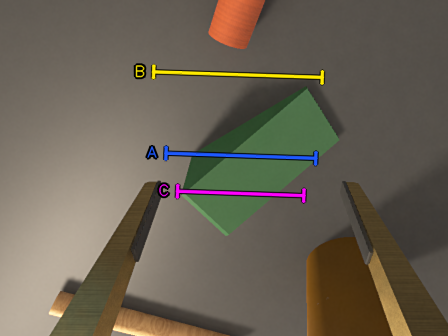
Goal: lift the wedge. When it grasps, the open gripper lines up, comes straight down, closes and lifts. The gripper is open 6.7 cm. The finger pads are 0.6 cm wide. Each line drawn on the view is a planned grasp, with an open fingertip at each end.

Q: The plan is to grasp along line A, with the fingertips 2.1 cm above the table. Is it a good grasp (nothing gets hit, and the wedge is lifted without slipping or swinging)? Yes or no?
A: No
